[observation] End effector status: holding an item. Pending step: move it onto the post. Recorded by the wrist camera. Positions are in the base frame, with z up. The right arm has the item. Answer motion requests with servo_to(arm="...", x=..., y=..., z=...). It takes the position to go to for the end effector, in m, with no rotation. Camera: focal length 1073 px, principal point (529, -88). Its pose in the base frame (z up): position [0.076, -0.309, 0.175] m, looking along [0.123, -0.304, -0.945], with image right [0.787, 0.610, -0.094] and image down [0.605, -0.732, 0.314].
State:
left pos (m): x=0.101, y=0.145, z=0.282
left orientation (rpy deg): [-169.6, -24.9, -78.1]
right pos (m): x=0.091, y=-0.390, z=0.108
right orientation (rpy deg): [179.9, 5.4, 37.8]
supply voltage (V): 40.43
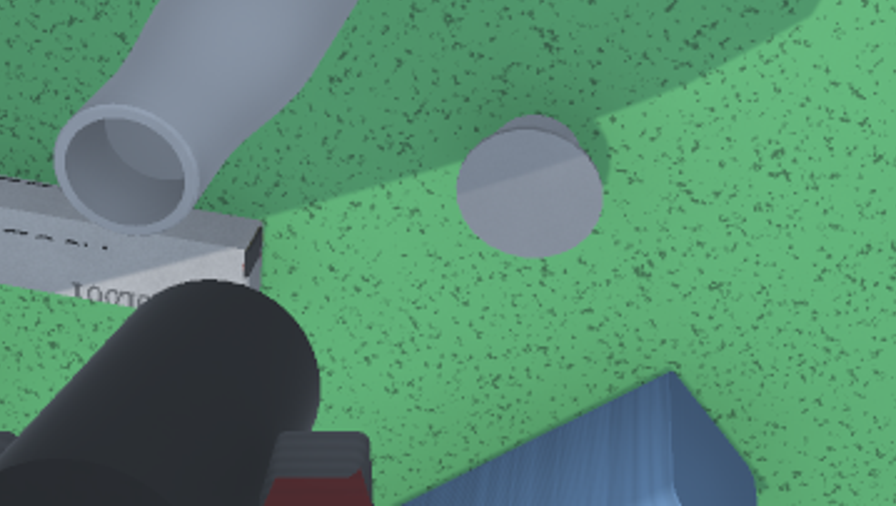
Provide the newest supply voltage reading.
40.43 V

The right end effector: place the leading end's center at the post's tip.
servo_to(arm="right", x=0.072, y=-0.386, z=0.096)

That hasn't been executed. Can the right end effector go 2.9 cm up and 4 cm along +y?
servo_to(arm="right", x=0.091, y=-0.350, z=0.137)
